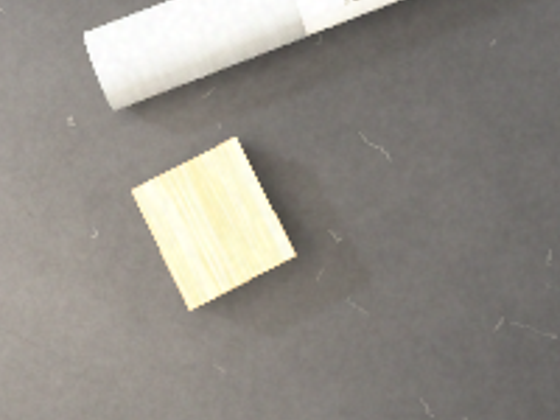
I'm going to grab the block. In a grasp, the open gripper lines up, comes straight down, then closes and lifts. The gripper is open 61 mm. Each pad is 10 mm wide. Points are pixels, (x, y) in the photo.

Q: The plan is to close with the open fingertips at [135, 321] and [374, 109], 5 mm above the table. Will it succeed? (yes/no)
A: yes
